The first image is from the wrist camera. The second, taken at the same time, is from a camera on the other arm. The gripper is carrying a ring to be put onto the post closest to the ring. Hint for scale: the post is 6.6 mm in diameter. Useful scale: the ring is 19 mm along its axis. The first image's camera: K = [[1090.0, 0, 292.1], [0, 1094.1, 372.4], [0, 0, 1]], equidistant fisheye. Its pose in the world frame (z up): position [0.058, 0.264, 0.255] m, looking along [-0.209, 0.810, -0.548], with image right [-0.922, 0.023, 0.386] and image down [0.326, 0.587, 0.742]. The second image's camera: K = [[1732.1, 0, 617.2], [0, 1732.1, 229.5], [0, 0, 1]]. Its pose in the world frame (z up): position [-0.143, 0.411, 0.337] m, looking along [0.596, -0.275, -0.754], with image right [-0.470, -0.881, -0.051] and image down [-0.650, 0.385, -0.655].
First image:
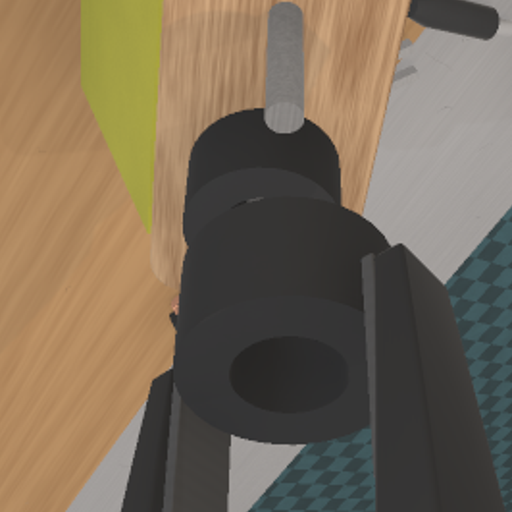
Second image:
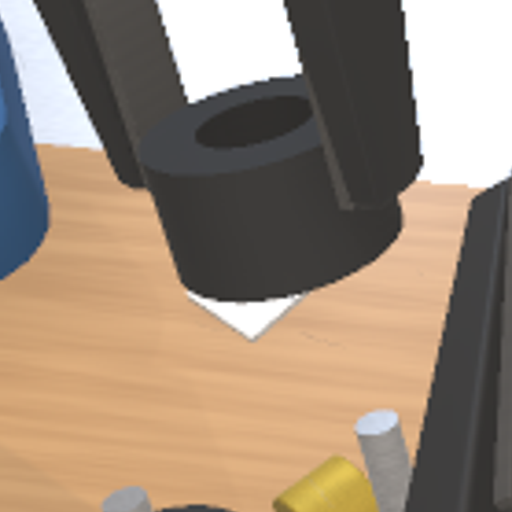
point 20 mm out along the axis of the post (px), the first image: [283, 197]
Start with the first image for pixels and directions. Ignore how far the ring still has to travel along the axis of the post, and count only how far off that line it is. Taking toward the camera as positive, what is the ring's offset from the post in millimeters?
-4.6 mm
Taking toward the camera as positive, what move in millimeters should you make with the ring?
4.6 mm
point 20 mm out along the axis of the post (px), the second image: [343, 307]
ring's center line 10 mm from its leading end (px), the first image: [289, 326]
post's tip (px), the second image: [376, 422]
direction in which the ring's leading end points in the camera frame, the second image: [0.17, 0.88, 0.45]
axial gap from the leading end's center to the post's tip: 32.3 mm
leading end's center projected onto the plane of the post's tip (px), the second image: [348, 436]
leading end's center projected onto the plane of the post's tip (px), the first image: [290, 139]
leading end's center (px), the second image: [292, 245]
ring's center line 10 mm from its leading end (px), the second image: [273, 181]
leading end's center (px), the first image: [289, 276]
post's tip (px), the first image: [284, 118]
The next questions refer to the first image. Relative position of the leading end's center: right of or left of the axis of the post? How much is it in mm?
right, 0.9 mm
